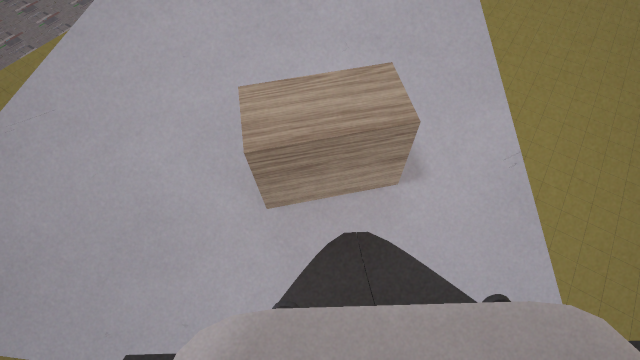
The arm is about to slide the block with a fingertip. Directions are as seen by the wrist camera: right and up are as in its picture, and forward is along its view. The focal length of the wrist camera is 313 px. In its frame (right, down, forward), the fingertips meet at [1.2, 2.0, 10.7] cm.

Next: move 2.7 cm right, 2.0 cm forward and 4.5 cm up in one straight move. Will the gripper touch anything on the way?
Yes

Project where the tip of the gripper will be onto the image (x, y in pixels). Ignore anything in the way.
[416, 117]

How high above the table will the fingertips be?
4.1 cm

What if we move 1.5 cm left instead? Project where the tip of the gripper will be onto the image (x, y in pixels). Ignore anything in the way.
[311, 239]

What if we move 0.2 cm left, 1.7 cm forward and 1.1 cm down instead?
[345, 258]
